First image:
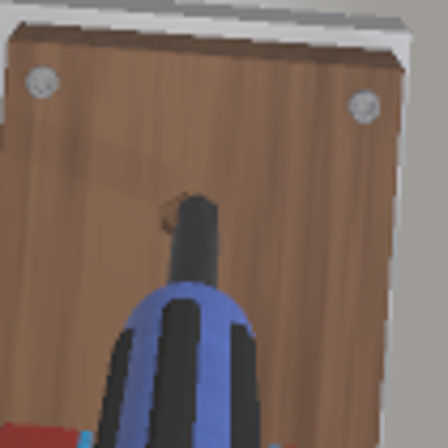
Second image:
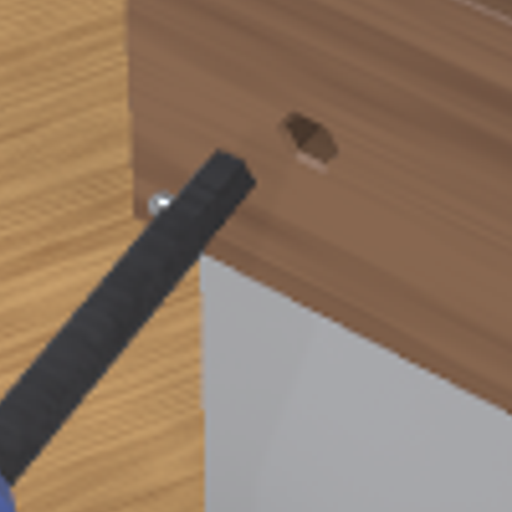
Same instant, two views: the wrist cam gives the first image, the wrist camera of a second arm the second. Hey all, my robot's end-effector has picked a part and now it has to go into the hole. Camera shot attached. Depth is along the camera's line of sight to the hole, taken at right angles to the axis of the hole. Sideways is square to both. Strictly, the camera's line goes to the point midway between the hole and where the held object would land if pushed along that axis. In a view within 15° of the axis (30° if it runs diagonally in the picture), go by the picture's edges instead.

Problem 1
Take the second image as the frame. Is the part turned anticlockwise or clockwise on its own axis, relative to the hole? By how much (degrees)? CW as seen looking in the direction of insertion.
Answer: 0°
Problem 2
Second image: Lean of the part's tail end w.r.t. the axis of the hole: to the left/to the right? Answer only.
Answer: Right
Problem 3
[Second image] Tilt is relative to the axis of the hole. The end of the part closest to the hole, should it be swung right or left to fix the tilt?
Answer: It should be swung right.
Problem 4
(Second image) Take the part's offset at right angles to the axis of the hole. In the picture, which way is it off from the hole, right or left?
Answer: left
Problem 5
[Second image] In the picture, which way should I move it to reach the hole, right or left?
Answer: right
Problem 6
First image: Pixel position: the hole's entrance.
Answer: (183, 221)
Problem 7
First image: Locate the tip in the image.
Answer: (197, 214)
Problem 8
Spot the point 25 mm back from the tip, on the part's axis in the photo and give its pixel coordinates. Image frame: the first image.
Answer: (192, 276)
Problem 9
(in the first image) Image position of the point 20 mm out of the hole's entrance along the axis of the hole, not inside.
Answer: (181, 262)
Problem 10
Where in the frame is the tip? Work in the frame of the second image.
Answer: (232, 170)
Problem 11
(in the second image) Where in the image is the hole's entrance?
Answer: (309, 142)
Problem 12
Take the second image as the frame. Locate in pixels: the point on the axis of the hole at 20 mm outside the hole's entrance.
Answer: (200, 263)
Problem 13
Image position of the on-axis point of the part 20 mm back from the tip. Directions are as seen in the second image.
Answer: (126, 298)
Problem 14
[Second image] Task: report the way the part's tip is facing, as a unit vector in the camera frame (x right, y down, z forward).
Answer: [0.57, -0.58, 0.58]
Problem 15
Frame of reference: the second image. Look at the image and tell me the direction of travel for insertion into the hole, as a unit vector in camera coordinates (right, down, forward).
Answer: [0.60, -0.55, 0.57]
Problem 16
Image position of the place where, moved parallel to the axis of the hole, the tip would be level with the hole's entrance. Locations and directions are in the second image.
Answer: (281, 117)
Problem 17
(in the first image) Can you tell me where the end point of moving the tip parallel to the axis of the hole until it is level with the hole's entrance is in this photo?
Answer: (197, 197)
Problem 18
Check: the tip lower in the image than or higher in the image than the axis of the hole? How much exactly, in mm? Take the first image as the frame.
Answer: 3 mm higher
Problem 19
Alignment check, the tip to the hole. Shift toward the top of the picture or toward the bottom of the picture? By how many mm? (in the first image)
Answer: 3 mm down
